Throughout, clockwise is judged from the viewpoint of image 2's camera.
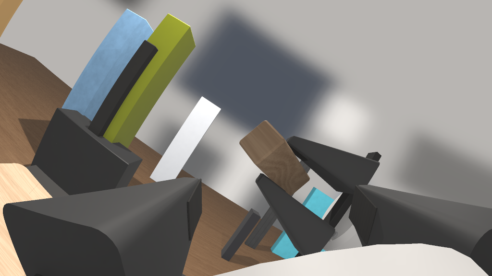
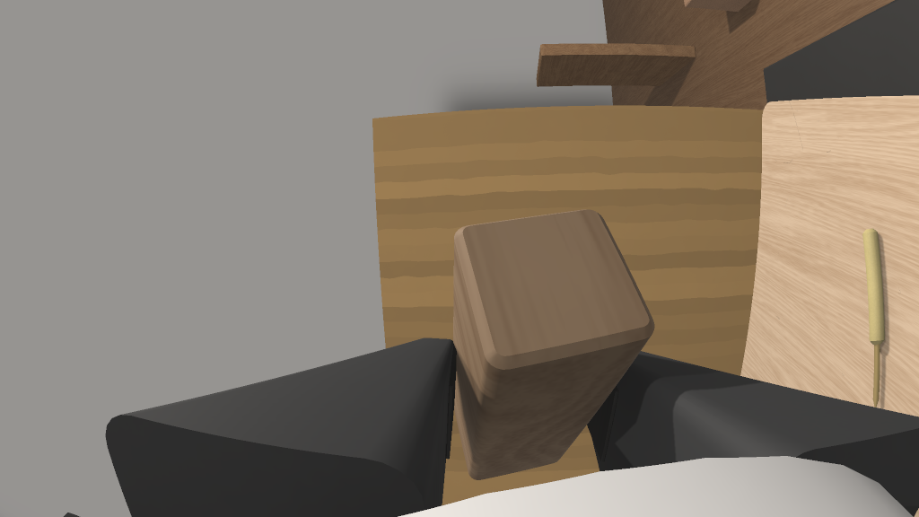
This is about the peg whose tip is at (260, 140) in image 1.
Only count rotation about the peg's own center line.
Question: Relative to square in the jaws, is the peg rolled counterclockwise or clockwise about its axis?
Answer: counterclockwise
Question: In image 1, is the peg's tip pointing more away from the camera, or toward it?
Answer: toward
